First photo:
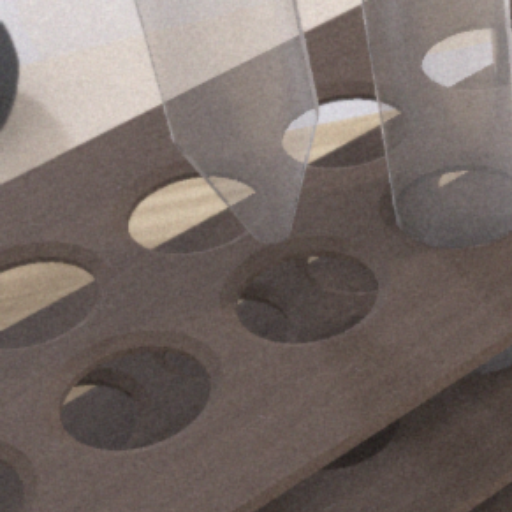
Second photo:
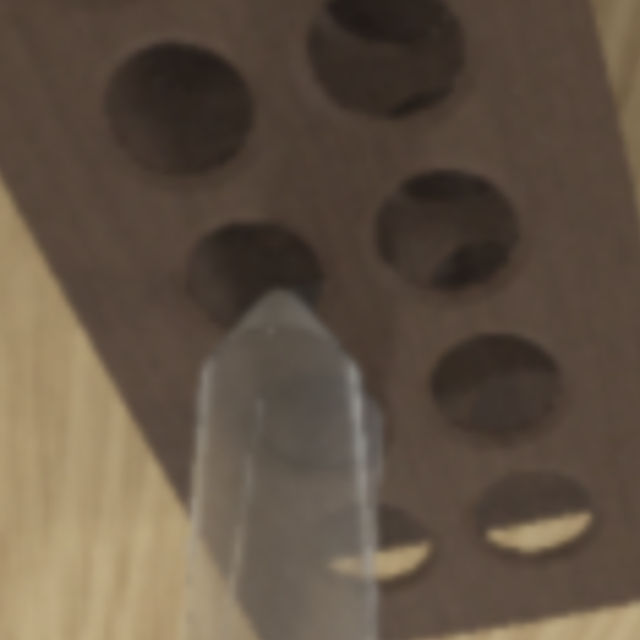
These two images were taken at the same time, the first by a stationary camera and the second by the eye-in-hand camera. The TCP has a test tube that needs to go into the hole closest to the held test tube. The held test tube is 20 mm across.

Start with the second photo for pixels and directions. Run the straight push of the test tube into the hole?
No. Swing the test tube's back end 5° left, pivoting on its tip. Move the test tube 4.2 mm left and 2.8 mm away from the camera. Then slide it straight in.
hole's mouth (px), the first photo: (305, 289)
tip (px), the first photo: (272, 234)
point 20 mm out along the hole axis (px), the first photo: (281, 175)
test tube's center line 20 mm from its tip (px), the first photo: (242, 108)
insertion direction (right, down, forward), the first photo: [0.06, 0.71, 0.70]
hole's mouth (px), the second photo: (253, 284)
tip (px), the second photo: (280, 304)
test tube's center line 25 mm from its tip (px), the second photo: (280, 423)
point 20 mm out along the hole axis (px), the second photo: (237, 370)
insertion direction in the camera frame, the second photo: [0.09, -0.66, 0.75]
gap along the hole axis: 7.6 mm
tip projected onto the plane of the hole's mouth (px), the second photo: (284, 273)
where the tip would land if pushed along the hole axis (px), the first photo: (282, 275)
